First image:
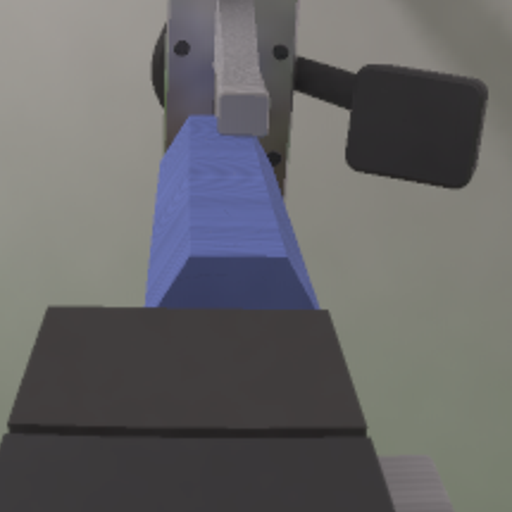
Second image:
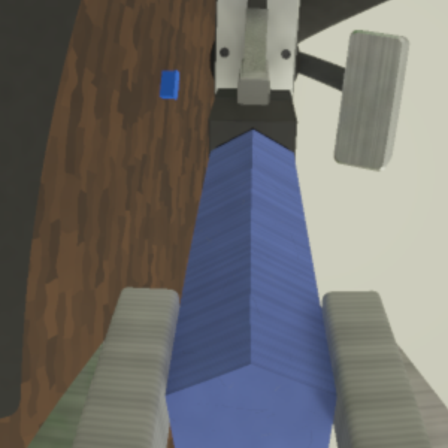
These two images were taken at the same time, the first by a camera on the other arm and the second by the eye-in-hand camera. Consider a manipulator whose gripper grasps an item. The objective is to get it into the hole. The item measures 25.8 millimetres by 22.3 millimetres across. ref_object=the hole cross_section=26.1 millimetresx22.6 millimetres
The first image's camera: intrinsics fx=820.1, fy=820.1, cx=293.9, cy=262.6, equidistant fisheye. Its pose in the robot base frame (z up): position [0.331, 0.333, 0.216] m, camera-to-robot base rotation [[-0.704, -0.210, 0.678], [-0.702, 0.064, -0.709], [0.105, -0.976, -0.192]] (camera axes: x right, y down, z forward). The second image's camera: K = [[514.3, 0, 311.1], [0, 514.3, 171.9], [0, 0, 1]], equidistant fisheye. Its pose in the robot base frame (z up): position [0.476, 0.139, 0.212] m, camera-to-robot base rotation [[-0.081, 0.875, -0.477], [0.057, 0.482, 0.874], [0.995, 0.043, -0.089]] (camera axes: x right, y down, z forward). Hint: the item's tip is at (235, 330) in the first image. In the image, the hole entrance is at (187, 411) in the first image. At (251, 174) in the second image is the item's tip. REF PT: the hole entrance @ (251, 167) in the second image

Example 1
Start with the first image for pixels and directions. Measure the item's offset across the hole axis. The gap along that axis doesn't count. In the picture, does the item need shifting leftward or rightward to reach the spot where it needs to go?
It needs shifting leftward.
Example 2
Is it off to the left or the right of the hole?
right
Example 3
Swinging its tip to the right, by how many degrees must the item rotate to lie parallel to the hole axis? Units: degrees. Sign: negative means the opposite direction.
-1
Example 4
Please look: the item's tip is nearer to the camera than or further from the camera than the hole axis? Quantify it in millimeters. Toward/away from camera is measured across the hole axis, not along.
Further, 0.4 mm
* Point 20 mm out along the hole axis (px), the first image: (187, 331)
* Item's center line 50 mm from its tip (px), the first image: (221, 210)
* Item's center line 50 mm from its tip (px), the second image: (250, 286)
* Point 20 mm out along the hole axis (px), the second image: (251, 195)
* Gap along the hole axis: 20.2 mm
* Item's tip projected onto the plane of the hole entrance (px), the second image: (252, 147)
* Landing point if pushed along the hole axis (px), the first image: (243, 411)
